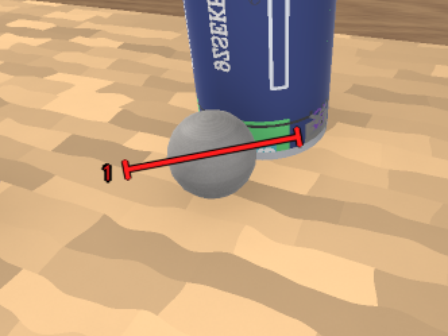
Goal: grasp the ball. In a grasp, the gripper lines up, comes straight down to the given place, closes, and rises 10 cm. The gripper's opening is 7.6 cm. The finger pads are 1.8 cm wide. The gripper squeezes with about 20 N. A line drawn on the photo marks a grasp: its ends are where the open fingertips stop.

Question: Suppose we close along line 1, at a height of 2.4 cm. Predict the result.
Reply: It's held firmly, and lifts cleanly.
